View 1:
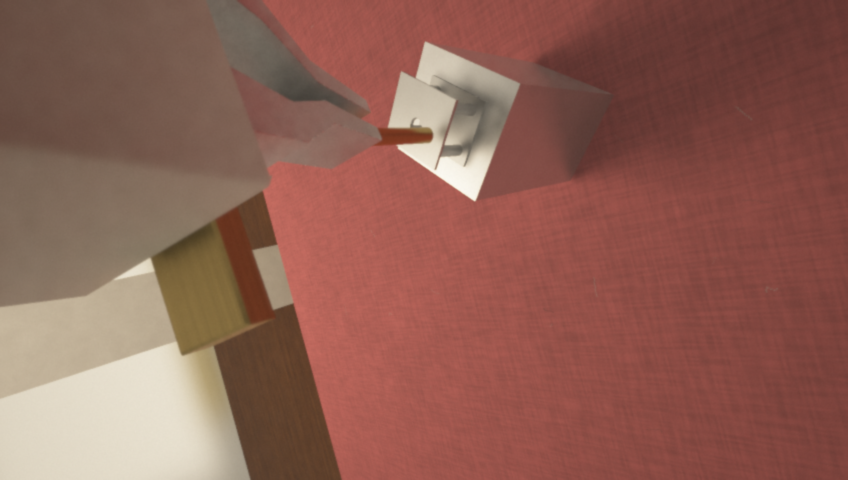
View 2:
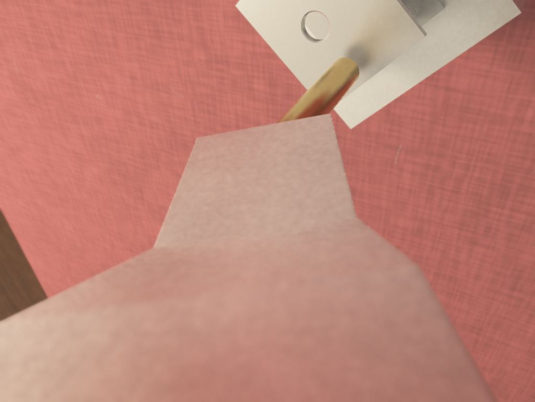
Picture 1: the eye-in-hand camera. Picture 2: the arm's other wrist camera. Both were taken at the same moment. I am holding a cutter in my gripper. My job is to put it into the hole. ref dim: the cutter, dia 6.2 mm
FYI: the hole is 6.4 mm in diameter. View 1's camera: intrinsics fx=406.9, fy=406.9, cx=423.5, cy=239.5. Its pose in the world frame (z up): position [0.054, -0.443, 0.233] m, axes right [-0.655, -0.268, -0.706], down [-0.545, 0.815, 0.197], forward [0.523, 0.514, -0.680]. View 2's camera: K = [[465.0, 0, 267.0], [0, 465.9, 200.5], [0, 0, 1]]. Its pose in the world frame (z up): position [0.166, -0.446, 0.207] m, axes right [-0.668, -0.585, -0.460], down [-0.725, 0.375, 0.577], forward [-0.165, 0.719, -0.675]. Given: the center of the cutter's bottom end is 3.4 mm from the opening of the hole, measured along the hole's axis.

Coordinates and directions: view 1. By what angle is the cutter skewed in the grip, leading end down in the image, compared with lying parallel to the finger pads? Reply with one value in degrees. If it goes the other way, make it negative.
0

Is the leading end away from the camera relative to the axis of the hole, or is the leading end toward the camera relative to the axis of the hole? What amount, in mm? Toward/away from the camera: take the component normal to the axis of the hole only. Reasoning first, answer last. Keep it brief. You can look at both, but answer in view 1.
View 1: leading end at [428, 135], hole at [415, 126]
View 2: leading end at [346, 70], hole at [315, 27]
Let g be the gap along the axis, d the offset away from view 1's camera, and s the offset downward in view 1
s ≈ 3.6 mm
In view 1 it looks -5.1 mm out along the axis: 0.72 g + 0.69 d - 0.01 s = -5.1
In view 2 it looks 11.2 mm across the axis (down is positive): -0.88 d + 0.47 s = 11.2
Solving: g = 3.3 mm, d = -10.8 mm
Final answer: Toward, 10.8 mm
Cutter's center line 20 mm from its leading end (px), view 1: [389, 136]
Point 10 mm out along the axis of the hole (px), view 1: [397, 126]
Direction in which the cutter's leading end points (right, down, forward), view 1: [0.71, -0.20, 0.68]
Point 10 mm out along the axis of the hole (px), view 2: [296, 43]
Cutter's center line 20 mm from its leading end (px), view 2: [309, 112]
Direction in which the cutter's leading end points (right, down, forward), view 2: [0.46, -0.58, 0.67]
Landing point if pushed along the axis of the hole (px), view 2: [351, 64]
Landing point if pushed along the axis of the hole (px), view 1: [434, 135]
